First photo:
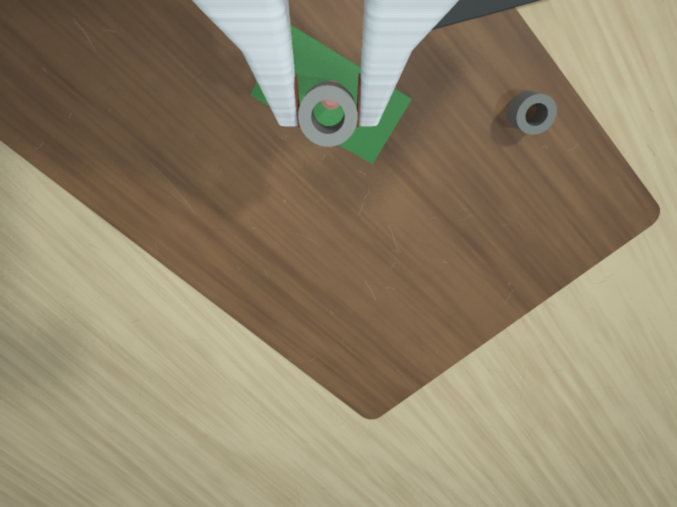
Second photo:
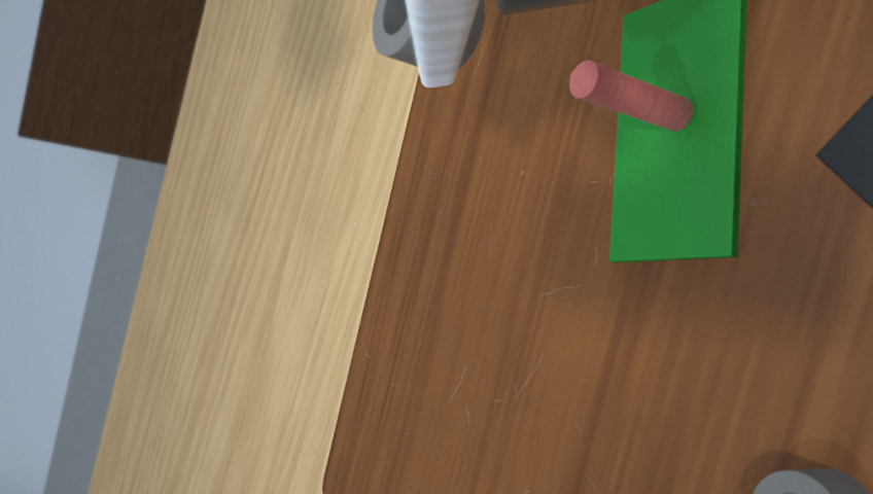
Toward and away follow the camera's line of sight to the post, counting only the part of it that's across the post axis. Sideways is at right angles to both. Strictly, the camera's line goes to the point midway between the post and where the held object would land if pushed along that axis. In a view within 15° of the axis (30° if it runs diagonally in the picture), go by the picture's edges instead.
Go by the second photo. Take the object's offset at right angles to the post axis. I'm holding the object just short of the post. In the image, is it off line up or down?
up
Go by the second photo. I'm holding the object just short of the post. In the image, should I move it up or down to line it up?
down
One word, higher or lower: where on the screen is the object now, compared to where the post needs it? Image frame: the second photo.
higher
